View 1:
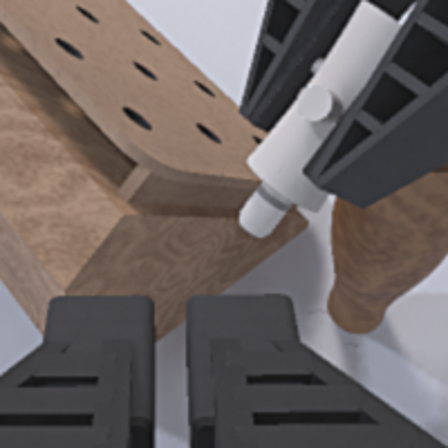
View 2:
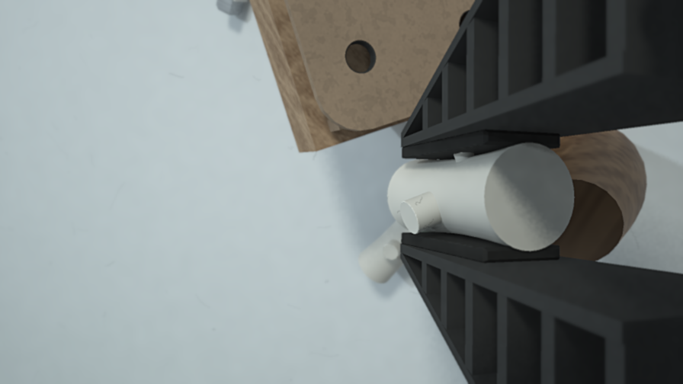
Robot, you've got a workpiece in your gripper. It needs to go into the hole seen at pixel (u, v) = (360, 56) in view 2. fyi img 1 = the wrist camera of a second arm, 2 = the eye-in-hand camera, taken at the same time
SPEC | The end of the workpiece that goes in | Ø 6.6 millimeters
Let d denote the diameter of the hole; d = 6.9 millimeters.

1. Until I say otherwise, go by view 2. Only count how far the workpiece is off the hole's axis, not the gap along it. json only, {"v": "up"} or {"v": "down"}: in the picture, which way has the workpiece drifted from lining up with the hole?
{"v": "down"}

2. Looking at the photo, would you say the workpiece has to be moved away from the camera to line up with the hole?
No

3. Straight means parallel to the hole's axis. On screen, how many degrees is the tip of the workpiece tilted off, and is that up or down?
4°, down

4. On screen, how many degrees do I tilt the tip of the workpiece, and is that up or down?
4°, up
